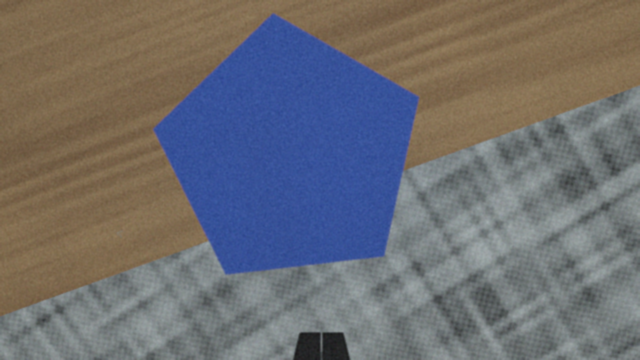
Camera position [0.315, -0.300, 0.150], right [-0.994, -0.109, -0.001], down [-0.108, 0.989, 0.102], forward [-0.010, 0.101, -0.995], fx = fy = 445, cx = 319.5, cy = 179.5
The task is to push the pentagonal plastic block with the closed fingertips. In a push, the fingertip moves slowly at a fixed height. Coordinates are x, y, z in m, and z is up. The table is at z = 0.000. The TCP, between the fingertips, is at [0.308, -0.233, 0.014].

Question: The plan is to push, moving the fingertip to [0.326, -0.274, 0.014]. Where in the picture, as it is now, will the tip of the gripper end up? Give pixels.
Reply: [277, 216]

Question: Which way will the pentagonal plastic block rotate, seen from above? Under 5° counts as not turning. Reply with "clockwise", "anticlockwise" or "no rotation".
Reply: clockwise

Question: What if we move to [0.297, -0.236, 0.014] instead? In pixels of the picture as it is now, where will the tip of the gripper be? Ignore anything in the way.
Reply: [357, 343]

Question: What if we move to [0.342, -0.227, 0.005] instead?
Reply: [218, 340]
